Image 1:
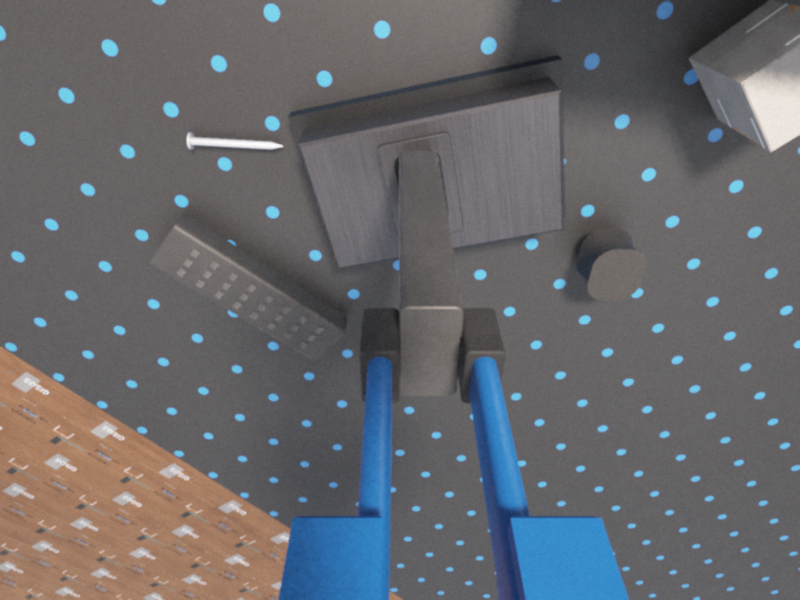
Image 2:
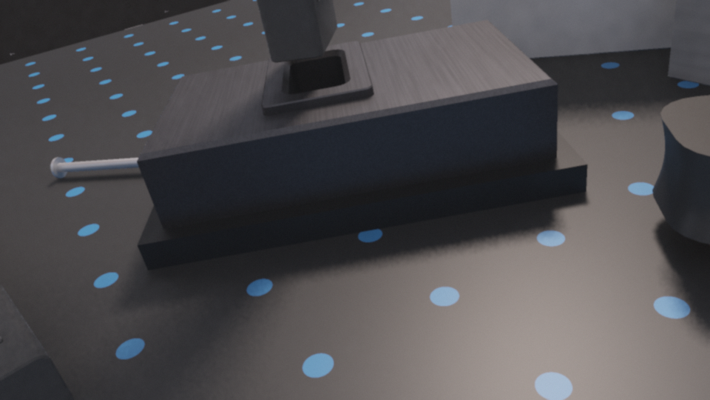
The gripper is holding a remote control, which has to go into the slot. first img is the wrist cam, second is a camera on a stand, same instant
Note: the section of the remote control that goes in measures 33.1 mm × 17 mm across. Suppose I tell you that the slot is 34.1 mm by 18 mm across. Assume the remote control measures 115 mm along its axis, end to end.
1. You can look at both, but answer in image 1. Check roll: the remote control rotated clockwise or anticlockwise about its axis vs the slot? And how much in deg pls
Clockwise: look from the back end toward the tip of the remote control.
clockwise, 11 degrees

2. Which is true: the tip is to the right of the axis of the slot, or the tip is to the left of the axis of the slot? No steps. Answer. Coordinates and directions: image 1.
left

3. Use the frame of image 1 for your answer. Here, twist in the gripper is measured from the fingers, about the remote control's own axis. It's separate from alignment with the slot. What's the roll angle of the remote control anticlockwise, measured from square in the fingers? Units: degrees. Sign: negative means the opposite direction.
0

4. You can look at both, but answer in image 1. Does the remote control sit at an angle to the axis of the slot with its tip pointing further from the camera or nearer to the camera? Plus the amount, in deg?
0 degrees

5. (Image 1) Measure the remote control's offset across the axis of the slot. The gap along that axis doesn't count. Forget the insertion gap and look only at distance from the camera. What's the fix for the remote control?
Move it away from the camera.

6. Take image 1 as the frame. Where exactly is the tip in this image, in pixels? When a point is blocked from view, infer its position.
[417, 185]

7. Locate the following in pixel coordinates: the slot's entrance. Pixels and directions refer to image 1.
[422, 190]

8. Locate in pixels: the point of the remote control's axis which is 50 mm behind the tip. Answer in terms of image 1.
[421, 239]

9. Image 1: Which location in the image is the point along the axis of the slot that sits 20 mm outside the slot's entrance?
[424, 209]

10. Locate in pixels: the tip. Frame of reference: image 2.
[306, 43]

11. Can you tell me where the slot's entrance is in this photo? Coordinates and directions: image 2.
[315, 70]

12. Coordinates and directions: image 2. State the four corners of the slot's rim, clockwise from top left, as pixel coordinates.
[288, 59], [339, 49], [345, 82], [286, 93]

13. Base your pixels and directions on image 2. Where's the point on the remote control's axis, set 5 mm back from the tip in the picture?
[303, 28]

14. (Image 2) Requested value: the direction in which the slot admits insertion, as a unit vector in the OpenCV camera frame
[0.16, 0.84, 0.51]

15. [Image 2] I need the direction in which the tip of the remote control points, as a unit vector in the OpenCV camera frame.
[0.16, 0.84, 0.51]

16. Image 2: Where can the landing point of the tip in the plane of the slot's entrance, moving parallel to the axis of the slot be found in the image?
[310, 64]

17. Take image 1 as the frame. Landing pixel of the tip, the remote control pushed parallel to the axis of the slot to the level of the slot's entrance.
[417, 179]
